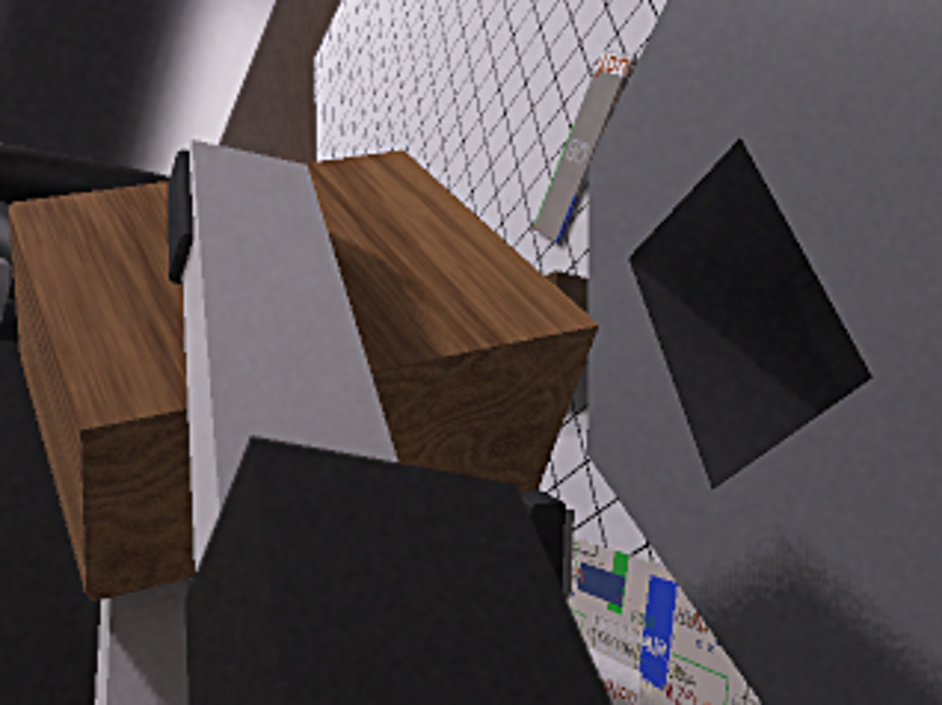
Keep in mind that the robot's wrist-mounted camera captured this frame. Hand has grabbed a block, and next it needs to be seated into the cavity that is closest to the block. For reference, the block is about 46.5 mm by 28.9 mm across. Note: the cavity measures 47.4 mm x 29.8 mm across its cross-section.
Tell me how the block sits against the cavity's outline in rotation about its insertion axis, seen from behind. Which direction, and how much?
Counterclockwise, 15 degrees
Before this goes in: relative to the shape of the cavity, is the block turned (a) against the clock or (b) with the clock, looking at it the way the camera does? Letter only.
a
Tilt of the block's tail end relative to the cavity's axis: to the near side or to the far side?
near side
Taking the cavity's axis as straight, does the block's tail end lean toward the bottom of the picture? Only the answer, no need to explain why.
yes
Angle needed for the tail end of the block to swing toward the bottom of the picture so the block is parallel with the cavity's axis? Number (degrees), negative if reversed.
-21
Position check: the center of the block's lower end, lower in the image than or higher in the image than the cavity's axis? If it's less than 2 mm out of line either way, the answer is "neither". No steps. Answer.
lower
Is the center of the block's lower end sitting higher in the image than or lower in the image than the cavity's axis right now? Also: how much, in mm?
lower, 9.3 mm
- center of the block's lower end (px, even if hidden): (469, 305)
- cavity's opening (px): (727, 306)
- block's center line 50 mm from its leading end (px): (148, 366)
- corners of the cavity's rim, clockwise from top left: (740, 137), (873, 377), (712, 490), (628, 258)
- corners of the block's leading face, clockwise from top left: (408, 154), (598, 325), (541, 481), (381, 292)
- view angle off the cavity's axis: 52°
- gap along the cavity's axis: 40.3 mm
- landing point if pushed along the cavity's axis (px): (713, 364)
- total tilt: 23°
